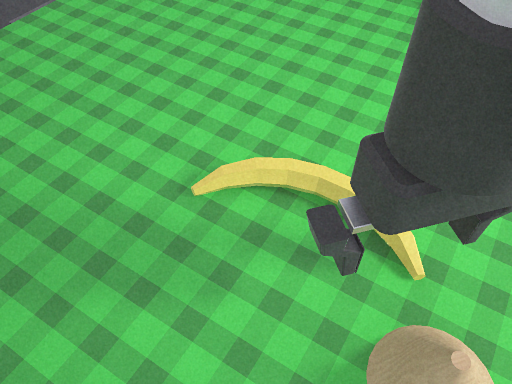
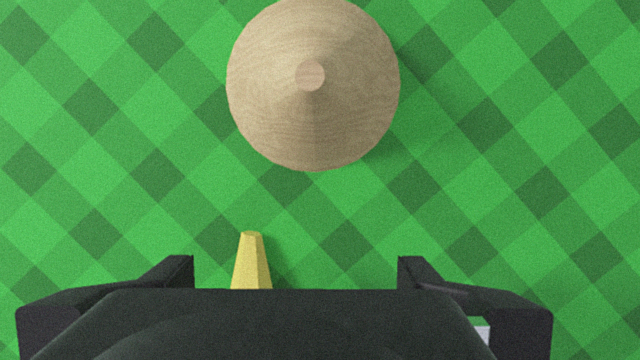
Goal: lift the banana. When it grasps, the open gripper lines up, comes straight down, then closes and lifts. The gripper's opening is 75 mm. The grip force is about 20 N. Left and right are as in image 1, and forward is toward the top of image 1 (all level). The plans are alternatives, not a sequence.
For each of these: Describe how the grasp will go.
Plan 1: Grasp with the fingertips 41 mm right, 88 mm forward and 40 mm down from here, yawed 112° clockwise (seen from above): The fingers miss it, and close on air.
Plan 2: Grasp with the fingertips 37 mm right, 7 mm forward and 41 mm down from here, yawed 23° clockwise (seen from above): It slips out as the fingers close.
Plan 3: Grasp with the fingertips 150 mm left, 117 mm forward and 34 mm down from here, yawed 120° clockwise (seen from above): The fingers miss it, and close on air.
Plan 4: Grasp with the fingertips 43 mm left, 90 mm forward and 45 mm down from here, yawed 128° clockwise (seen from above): It's held firmly, and lifts cleanly.
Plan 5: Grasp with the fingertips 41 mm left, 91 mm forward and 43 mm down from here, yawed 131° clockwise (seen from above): It's held firmly, and lifts cleanly.
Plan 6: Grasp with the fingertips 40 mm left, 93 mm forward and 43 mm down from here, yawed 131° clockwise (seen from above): It's held firmly, and lifts cleanly.
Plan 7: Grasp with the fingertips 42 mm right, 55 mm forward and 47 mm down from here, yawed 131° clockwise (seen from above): A finger hits the banana on the way in.
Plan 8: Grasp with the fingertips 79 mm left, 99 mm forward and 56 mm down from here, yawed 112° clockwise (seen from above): A finger hits the table on the way in.
